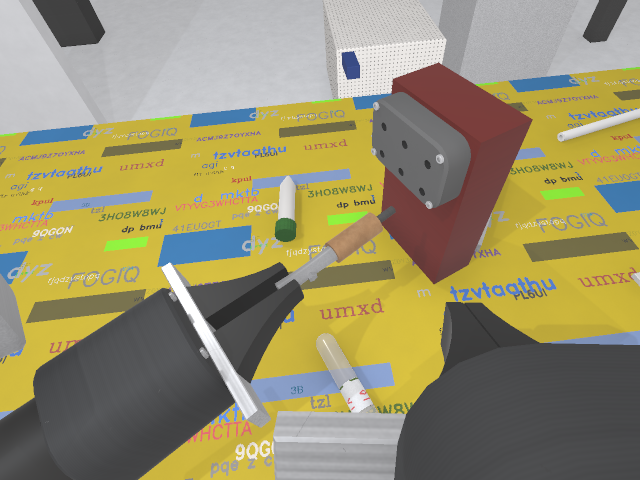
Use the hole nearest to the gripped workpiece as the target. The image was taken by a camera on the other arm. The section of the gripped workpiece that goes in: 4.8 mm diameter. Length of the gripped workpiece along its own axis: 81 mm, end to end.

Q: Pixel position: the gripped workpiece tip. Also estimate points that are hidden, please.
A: (393, 209)
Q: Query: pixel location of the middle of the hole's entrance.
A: (421, 191)
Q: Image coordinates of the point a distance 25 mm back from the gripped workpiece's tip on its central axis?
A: (361, 232)
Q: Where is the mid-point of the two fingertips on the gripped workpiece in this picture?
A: (293, 279)
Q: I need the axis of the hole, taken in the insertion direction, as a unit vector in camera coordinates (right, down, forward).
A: [0.87, -0.41, 0.27]
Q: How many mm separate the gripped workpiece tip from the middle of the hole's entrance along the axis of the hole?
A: 21 mm
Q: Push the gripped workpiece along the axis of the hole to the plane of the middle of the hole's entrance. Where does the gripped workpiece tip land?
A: (421, 195)
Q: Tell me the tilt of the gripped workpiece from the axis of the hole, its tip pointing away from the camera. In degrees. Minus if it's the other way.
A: 1
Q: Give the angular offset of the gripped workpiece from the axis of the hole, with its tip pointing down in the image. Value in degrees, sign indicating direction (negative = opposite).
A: -9
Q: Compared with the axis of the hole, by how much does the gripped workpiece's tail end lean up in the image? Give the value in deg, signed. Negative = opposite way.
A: -9
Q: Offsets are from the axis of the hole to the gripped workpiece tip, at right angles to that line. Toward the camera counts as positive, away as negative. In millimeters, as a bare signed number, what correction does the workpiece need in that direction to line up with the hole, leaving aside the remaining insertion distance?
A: 2
